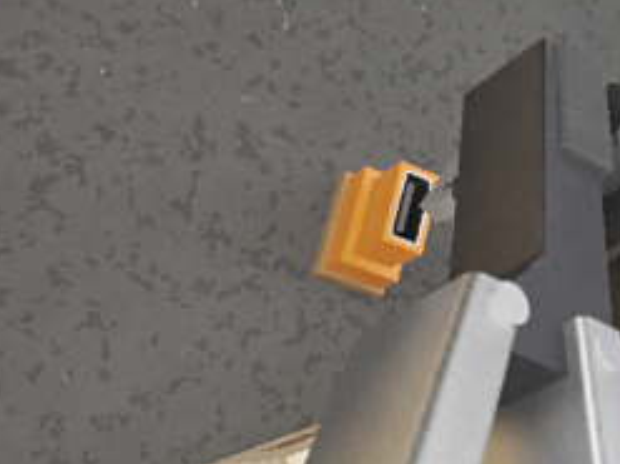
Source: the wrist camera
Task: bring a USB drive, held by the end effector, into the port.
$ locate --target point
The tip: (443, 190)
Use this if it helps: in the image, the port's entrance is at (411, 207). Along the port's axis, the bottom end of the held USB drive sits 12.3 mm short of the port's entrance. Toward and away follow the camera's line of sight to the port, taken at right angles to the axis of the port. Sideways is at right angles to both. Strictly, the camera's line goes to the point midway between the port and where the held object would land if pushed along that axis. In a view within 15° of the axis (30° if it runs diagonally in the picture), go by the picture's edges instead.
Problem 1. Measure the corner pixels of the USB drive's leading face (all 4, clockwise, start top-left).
(451, 158), (466, 176), (435, 224), (418, 206)

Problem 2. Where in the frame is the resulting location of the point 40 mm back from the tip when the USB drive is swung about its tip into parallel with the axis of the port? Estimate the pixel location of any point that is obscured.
(575, 121)

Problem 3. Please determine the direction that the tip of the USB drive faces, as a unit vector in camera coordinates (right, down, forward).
[-0.64, 0.27, 0.72]

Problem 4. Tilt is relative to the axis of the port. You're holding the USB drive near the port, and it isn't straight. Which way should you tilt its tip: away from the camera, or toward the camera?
away

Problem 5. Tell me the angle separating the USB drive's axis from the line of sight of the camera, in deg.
40°

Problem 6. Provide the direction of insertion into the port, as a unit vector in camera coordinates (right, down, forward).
[-0.51, 0.33, 0.80]

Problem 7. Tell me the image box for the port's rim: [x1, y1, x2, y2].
[391, 171, 431, 244]

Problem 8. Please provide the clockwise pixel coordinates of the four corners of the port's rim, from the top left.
(407, 171), (431, 181), (416, 244), (391, 234)

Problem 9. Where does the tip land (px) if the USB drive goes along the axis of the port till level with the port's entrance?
(411, 207)

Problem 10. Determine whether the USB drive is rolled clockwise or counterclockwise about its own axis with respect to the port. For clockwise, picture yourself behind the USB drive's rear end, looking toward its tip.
Clockwise

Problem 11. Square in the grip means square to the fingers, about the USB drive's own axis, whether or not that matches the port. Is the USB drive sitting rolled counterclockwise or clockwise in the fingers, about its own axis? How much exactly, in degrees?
Clockwise, 22°

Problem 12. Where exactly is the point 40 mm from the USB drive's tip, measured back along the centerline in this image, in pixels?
(610, 137)

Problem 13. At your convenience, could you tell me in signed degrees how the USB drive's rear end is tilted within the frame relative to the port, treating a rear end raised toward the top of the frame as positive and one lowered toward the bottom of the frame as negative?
-7°

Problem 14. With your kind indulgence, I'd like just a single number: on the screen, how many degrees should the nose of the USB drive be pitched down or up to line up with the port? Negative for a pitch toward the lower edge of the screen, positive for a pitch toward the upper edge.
-7°

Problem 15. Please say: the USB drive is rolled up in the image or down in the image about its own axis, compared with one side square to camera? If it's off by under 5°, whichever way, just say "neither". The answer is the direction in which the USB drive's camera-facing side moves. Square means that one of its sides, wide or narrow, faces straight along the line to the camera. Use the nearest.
Down
